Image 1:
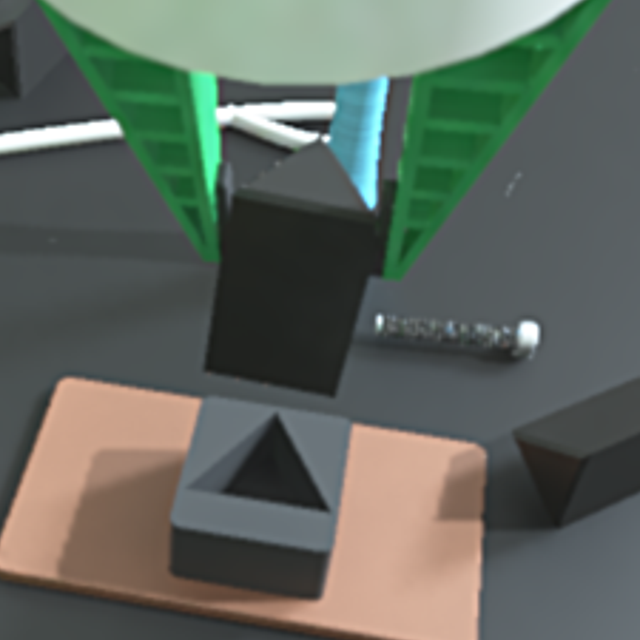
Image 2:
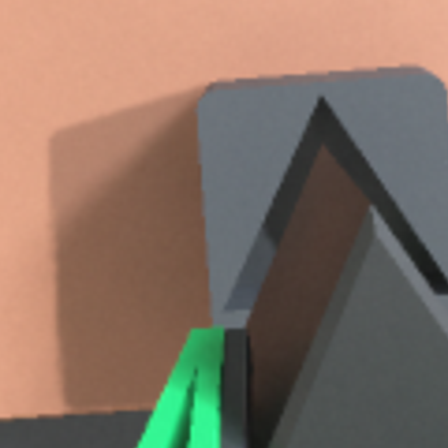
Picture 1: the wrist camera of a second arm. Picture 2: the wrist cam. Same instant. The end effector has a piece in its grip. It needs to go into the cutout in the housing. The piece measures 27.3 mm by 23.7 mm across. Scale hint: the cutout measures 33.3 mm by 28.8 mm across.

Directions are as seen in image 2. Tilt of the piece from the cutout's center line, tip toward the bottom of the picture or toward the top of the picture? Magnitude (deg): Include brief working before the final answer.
Tip at (335, 278)
30 mm back along its center line: (370, 347)
If it were straight, that would be at (349, 346)
The difference has a component of 0.2 px toward the bottom of the picture
At about 10.84 px/mm, that's 0.2 / 10.84 = 0.0 mm
Its back end leans asin(0.0 / 30) = 0° that way
Answer: 0 degrees
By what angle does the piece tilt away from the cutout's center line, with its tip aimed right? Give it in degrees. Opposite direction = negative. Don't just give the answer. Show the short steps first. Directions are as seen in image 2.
Tip at (335, 278)
30 mm back along its center line: (370, 347)
If it were straight, that would be at (349, 346)
The difference has a component of 20.6 px right
At about 10.25 px/mm, that's 20.6 / 10.25 = 2.0 mm
Its back end leans asin(2.0 / 30) = 4° that way, so its tip points left
Answer: -4
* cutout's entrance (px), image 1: (264, 469)
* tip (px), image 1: (273, 363)
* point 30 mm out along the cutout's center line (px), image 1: (277, 371)
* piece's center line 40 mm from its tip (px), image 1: (308, 199)
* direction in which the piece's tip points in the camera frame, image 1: [-0.11, 0.59, 0.80]
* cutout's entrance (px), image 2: (333, 231)
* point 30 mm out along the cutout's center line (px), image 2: (344, 279)
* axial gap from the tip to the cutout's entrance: 31.5 mm
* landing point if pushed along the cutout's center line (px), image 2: (325, 228)
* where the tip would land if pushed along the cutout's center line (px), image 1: (260, 467)
